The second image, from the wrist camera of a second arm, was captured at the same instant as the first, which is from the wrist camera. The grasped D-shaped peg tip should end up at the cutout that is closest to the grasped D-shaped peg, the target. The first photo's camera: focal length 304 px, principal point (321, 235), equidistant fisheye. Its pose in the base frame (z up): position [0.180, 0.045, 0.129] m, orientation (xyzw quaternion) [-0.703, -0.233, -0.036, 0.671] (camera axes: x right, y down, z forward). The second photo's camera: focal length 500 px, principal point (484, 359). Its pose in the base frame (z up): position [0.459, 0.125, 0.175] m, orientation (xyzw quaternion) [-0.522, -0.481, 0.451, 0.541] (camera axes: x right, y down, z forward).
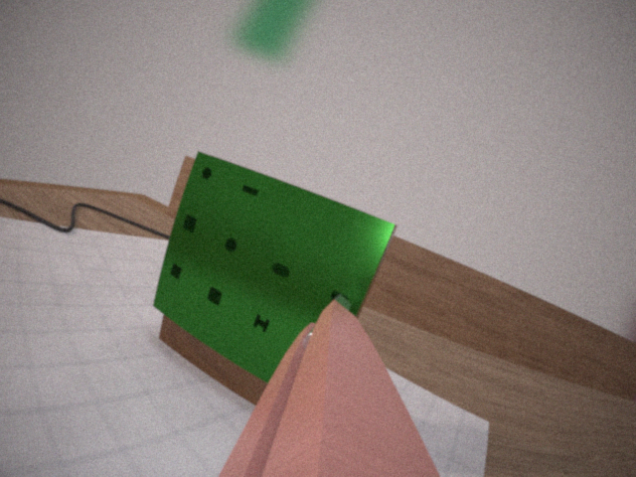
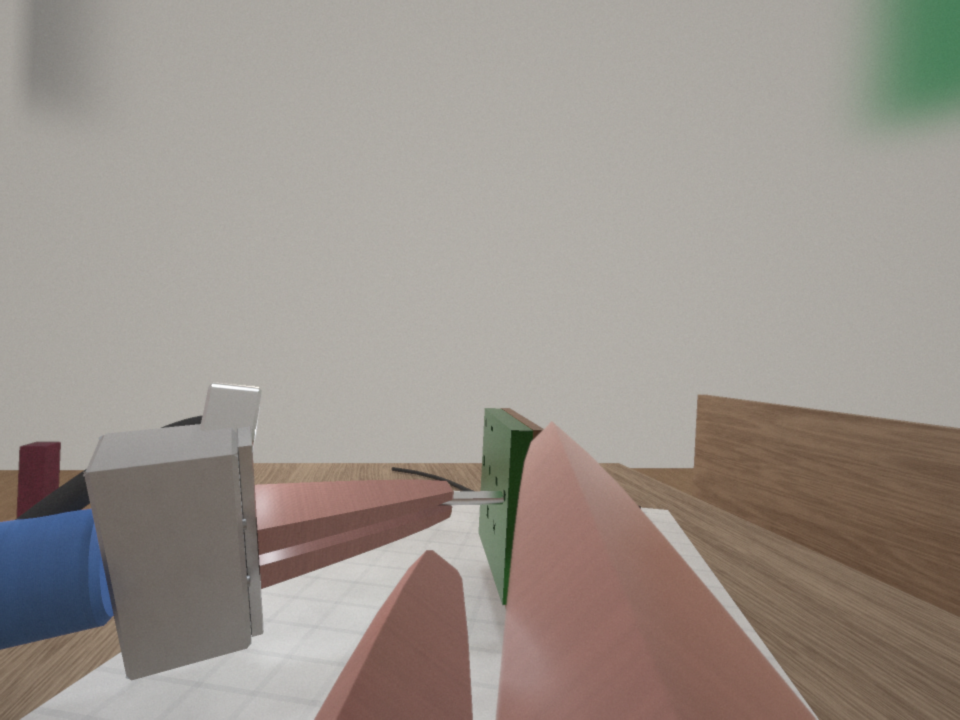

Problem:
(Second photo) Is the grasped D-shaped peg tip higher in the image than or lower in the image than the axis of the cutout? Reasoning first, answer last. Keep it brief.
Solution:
Leading end at (502, 497), cutout at (504, 494)
Gap along the axis ≈ 1.8 mm
Pushed straight in, it lands at (505, 497)
Its miss has a component of 2.8 px down in the image
Scale that way ≈ 1.73 px/mm
Offset = 2.8 / 1.73 = 1.6 mm
=> Lower
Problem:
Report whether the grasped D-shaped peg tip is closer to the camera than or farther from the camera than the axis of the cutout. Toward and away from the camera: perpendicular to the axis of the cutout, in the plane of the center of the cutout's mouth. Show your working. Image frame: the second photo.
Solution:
The second photo: leading end at (502, 497), cutout at (504, 494)
The first photo: leading end at (342, 302), cutout at (339, 297)
Let g be the gap along the axis, d the offset away from the second photo's camera, and s the offset downward in the second photo
s ≈ 1.6 mm
In the second photo it looks 1.4 mm out along the axis: 0.98 g + 0.18 d = 1.4
In the first photo it looks 2.8 mm across the axis (down is positive): -0.75 d + 0.66 s = 2.8
Solving: g = 1.9 mm, d = -2.3 mm
=> Closer
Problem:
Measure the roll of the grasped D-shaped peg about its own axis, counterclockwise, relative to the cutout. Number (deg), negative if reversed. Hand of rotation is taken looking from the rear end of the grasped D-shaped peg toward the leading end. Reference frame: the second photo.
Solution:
-21
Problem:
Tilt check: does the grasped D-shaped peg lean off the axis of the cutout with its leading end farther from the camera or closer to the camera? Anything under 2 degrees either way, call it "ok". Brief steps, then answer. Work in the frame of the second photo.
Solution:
If it were straight, the grasped D-shaped peg would be seen about 80° from end-on
It's seen about 76° from end-on
Its rear end leans 80 - 76 = 4° closer to the camera, so its leading end points farther from the camera
=> Farther
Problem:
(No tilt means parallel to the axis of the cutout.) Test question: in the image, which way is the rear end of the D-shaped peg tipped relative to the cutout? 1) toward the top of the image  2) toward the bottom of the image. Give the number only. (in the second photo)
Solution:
2
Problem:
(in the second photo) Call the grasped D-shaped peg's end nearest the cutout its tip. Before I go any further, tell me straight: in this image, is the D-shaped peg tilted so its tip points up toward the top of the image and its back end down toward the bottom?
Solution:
Yes
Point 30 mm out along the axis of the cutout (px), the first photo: (320, 312)
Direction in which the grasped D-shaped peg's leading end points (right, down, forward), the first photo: [0.21, -0.03, 0.98]
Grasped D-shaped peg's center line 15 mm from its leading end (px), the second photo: (477, 497)
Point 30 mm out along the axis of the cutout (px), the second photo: (454, 494)
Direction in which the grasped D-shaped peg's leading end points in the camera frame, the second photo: [0.98, 0.04, 0.21]
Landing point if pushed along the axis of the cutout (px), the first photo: (343, 301)
